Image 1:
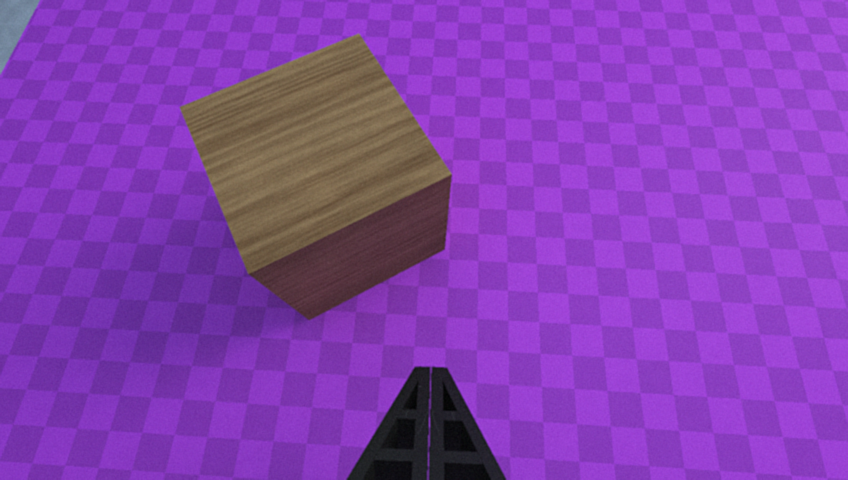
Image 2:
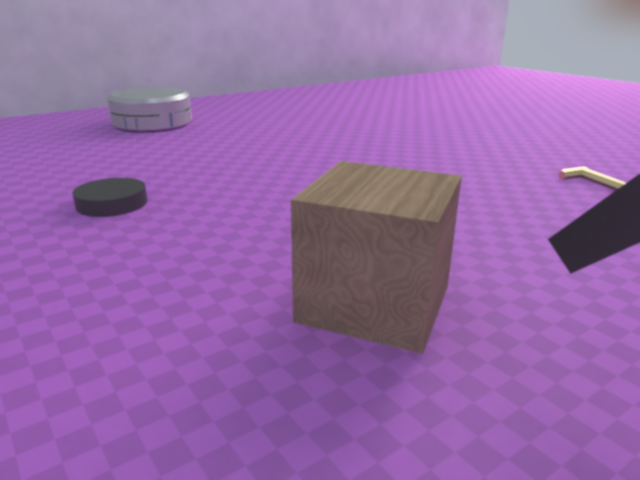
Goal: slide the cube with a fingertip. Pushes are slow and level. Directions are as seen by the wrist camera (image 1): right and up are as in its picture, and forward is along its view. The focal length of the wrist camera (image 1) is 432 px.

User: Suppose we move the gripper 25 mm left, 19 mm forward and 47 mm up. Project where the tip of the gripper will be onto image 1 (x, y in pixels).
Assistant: [345, 214]

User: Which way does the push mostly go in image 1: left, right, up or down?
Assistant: up

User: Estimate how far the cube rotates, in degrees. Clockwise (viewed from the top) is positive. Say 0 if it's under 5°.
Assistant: 0

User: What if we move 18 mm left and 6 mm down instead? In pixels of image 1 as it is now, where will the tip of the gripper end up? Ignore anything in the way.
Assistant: [361, 416]

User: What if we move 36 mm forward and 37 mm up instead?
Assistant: [428, 246]
